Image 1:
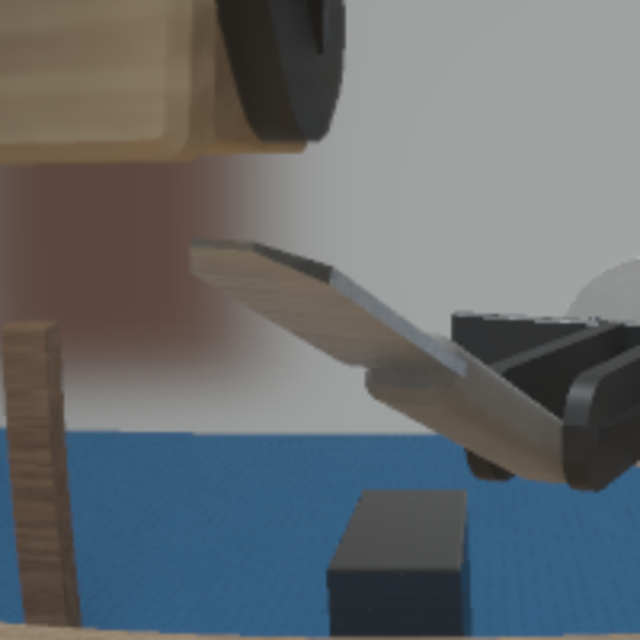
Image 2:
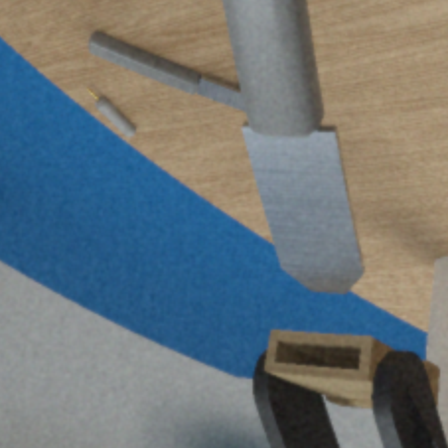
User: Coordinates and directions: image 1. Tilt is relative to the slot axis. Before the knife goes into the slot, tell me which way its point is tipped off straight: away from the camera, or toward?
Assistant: Away
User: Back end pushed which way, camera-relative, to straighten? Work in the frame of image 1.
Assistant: Away from the camera.
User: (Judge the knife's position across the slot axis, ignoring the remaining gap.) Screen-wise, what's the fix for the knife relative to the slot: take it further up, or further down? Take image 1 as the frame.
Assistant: Take it further up on the screen.
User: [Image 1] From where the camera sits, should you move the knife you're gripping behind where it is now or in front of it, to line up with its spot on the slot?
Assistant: Behind
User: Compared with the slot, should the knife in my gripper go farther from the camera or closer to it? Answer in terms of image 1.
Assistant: It should go farther from the camera.
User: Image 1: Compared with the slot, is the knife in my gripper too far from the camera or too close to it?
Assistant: It's too close to the camera.
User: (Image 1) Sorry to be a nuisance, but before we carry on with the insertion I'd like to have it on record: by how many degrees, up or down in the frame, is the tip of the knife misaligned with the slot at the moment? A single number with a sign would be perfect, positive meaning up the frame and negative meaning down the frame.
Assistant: +22.5°
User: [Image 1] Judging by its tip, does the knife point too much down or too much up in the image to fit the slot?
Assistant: up
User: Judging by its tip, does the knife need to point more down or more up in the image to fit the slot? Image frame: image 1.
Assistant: down
